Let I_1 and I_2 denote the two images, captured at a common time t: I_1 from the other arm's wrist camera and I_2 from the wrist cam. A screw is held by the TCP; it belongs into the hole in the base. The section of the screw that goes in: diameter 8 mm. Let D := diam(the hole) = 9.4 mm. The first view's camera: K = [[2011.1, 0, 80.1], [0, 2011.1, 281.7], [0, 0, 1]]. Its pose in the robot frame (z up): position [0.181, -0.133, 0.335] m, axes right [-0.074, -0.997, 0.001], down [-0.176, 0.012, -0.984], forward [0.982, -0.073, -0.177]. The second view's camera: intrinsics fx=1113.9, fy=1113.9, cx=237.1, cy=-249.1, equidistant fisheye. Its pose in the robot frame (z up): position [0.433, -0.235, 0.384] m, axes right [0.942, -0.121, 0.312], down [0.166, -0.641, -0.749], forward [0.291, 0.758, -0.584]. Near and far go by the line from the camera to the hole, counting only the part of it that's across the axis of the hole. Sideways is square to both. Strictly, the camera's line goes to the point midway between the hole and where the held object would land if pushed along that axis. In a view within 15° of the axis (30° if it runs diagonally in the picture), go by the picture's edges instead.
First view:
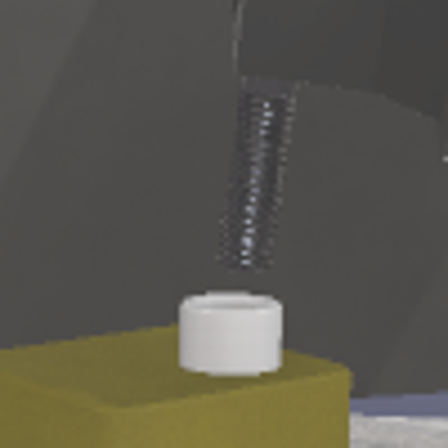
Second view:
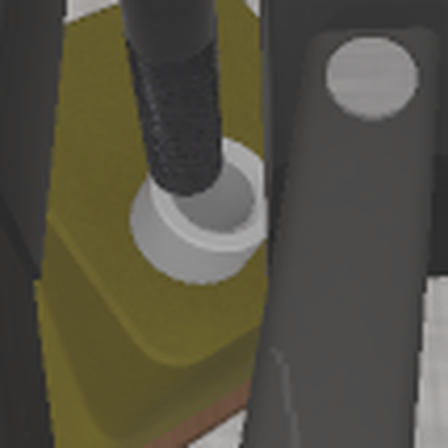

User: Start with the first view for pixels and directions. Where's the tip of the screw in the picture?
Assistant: (244, 261)

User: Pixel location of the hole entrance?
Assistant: (230, 302)

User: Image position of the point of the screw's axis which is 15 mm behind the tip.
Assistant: (257, 168)

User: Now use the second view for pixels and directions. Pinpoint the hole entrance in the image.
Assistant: (217, 190)

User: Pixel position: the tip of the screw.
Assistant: (185, 164)

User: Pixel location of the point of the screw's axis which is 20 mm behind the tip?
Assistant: (175, 69)

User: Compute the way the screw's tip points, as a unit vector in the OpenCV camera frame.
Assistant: [0.01, 0.72, 0.69]

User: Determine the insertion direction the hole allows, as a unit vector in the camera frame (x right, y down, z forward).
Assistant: [-0.31, 0.75, 0.58]

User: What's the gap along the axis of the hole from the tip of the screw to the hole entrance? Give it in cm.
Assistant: 0.72 cm

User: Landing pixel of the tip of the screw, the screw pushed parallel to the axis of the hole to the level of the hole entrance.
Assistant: (167, 195)

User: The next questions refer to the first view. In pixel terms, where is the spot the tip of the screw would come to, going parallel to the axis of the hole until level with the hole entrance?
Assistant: (243, 309)

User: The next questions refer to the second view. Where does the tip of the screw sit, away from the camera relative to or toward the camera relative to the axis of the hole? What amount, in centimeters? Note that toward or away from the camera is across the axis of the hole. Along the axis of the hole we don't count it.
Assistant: 0.40 cm toward

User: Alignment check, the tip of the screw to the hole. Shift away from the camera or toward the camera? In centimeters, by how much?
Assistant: 0.40 cm away

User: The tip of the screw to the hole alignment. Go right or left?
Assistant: Right

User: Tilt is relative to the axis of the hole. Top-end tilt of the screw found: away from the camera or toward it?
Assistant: The top end is tilted 14° toward the camera.

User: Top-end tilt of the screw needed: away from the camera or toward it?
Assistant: The top end needs tilting 14° away from the camera.

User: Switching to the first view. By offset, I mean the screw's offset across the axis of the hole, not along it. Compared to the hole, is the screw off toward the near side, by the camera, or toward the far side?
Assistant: Toward the near side, 5.6 mm.

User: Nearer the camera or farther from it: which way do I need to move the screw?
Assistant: Farther from it.
